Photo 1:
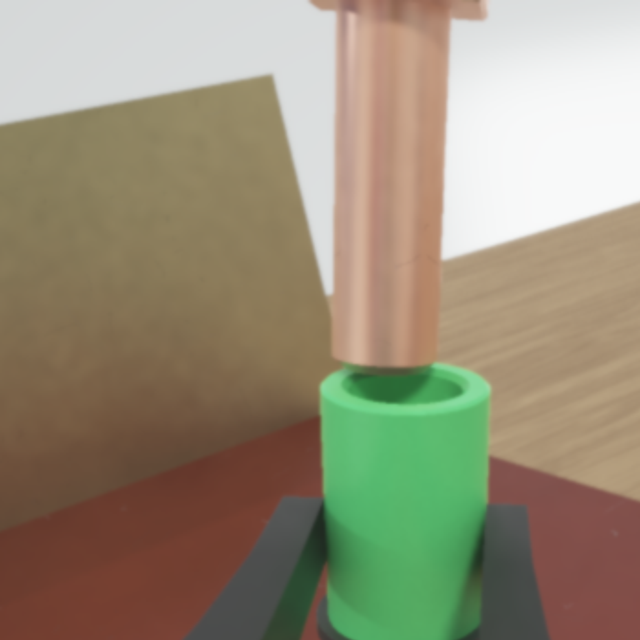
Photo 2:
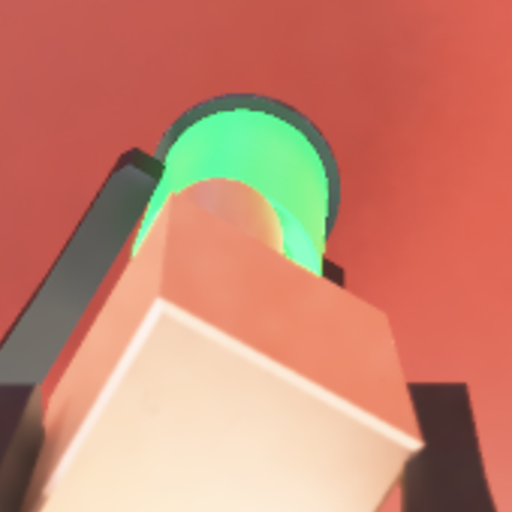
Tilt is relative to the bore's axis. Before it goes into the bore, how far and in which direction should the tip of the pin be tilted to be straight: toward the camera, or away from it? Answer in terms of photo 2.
5° toward the camera
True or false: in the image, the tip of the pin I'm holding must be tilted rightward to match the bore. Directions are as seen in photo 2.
True
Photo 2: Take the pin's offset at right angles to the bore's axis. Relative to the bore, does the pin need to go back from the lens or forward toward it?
Back from the lens, 4.6 mm.
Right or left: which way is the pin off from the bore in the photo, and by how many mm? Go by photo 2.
Left, 1.5 mm
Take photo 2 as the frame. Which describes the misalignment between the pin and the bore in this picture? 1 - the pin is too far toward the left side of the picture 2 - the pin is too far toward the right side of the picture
1
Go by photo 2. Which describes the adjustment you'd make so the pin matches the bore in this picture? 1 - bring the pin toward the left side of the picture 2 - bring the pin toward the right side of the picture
2
